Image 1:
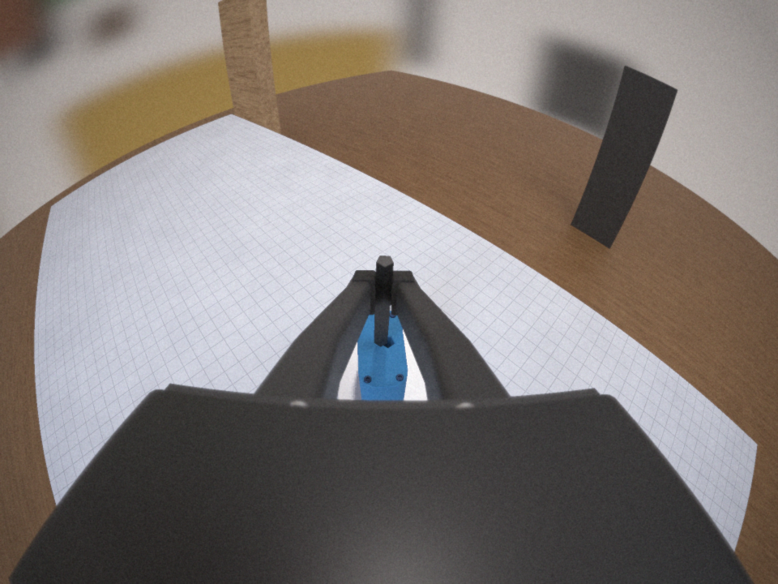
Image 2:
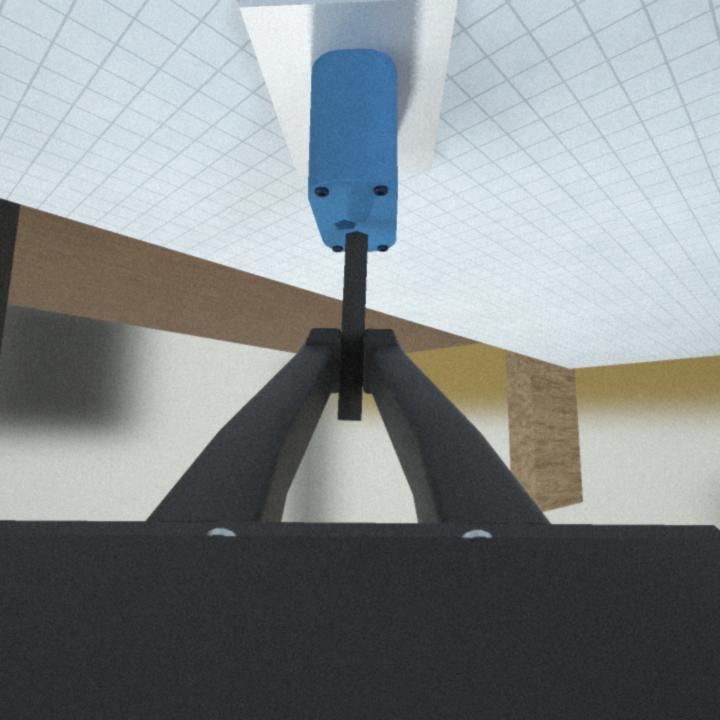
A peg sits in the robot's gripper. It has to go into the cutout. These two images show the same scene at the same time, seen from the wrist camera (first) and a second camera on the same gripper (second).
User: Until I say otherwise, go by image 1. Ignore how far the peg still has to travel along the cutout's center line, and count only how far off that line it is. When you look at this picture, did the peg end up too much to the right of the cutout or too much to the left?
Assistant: left
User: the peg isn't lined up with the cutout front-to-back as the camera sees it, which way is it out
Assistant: forward, toward the camera
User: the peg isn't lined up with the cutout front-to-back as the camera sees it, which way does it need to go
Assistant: back, away from the camera
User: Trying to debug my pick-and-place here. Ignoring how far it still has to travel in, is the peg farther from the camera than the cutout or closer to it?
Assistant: Closer
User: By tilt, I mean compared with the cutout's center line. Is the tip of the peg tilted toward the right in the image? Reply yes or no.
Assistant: no
